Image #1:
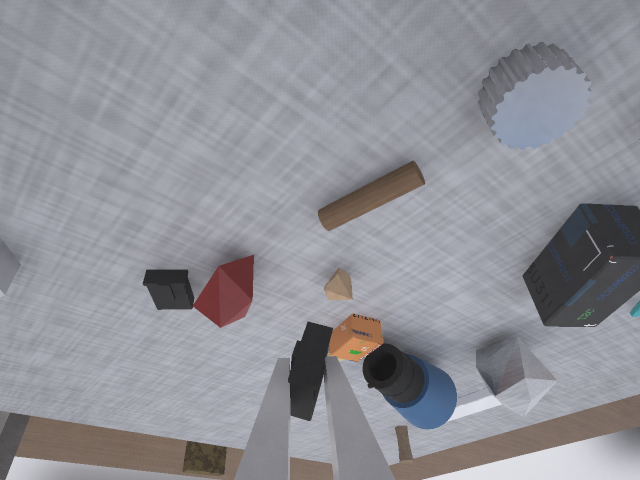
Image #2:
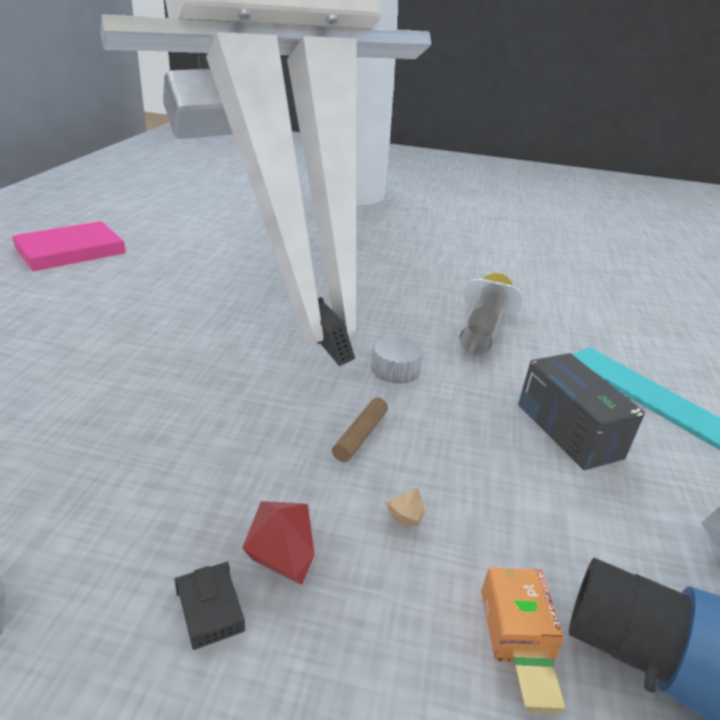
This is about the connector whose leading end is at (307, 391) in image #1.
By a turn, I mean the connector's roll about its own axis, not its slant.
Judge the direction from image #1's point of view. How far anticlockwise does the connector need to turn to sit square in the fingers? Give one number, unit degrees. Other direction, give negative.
17.6

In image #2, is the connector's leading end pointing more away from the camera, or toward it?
toward

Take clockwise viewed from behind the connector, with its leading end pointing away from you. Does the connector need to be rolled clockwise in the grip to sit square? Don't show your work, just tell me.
no

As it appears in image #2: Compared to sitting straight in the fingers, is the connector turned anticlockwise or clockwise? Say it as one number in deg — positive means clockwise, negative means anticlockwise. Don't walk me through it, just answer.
-17.6

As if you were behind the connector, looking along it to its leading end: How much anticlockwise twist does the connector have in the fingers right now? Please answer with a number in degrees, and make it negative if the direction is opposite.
-17.6
